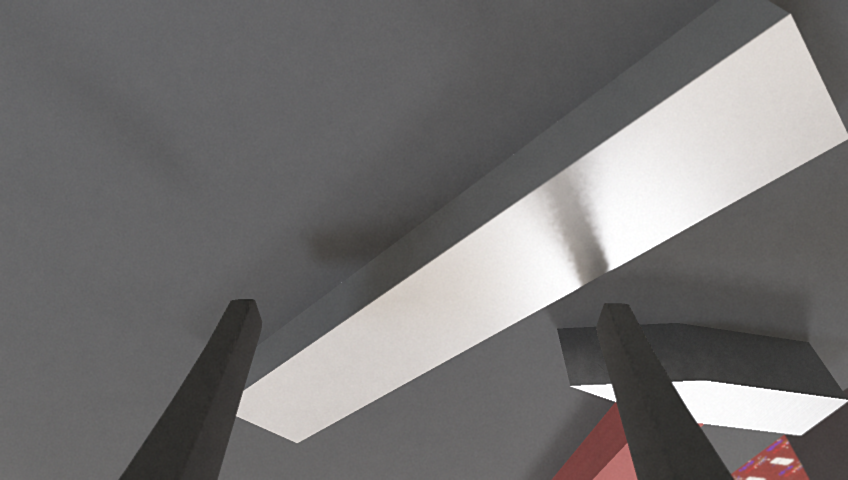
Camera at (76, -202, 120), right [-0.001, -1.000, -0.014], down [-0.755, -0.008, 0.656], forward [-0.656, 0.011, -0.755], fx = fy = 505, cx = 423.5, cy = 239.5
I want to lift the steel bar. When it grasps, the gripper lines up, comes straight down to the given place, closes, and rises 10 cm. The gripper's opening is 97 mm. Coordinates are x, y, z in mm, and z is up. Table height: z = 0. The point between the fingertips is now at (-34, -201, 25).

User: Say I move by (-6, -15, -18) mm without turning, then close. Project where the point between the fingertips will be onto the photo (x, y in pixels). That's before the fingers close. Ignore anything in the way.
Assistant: (476, 282)

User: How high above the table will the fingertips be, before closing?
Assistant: 8 mm

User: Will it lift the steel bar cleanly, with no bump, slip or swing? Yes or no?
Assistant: No
